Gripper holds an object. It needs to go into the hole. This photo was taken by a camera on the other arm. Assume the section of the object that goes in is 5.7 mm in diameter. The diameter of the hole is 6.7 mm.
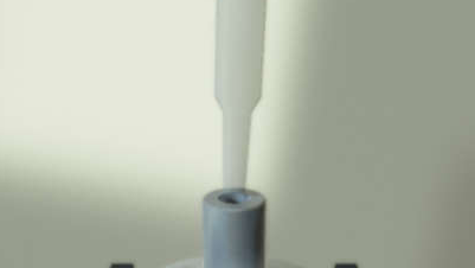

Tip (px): (234, 189)
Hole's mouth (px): (234, 197)
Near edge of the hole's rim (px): (234, 203)
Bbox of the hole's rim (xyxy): [217, 192, 250, 203]
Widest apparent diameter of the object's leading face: 22 px
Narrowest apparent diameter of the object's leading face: 8 px
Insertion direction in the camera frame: [0.00, 0.87, 0.49]
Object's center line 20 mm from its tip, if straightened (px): (234, 88)
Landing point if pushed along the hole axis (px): (234, 197)

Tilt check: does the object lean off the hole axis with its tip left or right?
Left

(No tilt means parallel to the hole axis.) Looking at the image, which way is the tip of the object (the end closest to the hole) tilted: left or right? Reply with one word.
left
